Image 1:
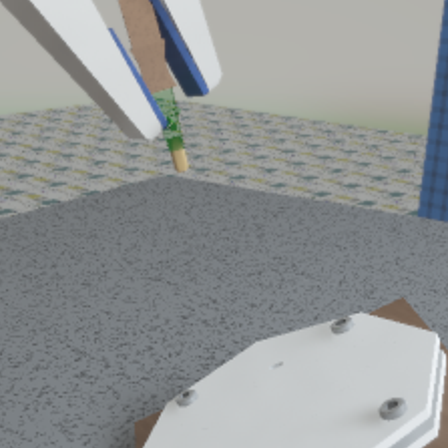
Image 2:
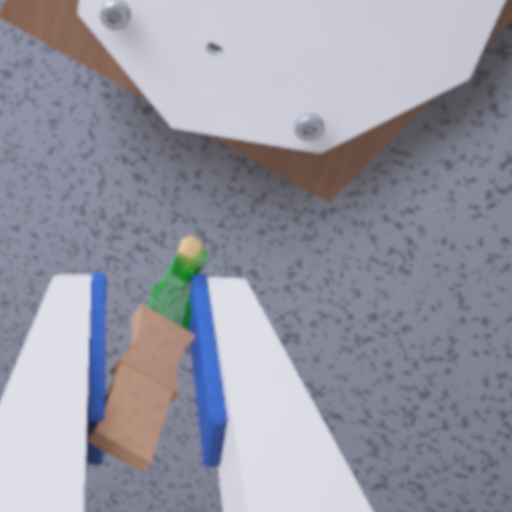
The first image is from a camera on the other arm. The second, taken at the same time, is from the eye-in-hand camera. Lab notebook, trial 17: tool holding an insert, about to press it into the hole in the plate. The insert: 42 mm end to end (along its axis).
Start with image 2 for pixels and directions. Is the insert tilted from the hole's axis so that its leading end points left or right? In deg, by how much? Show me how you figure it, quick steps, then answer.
Leading end at (194, 241)
30 mm back along its center line: (145, 377)
If it were straight, that would be at (181, 396)
The difference has a component of 36.9 px left
At about 7.95 px/mm, that's 36.9 / 7.95 = 4.6 mm
Its rear end leans asin(4.6 / 30) = 9° that way, so its leading end points right
Final answer: Right, 9°
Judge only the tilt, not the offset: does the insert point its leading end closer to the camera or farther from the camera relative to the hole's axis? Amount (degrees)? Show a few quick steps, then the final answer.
If it were straight, the insert would be seen about 41° from end-on
It's seen about 37° from end-on
Its rear end leans 41 - 37 = 4° closer to the camera, so its leading end points farther from the camera
Final answer: Farther, 4°
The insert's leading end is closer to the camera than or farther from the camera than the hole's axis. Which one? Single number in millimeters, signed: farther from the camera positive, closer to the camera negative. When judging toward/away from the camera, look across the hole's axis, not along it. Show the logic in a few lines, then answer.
Image 2: leading end at (194, 241), hole at (214, 49)
Image 1: leading end at (182, 171), hole at (276, 365)
Let g be the gap along the axis, d the offset away from image 2's camera, and s the offset to the right in image 2
s ≈ -0.9 mm
In image 2 it looks 29.3 mm out along the axis: 0.46 g + 0.89 d = 29.3
In image 1 it looks 55.0 mm out along the axis: 0.9 g + 0.38 d - 0.2 s = 55.0
Solving: g = 60.1 mm, d = 1.8 mm
Final answer: 1.8
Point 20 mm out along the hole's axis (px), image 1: (247, 306)
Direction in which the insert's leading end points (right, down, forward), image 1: [0.26, 0.85, 0.45]
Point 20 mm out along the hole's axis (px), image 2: (210, 99)
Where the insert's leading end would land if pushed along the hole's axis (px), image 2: (209, 56)
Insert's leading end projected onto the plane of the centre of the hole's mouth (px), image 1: (275, 363)
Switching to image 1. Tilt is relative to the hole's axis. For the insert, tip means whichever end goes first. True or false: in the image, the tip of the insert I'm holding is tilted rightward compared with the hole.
False
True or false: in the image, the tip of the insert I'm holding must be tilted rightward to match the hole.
True
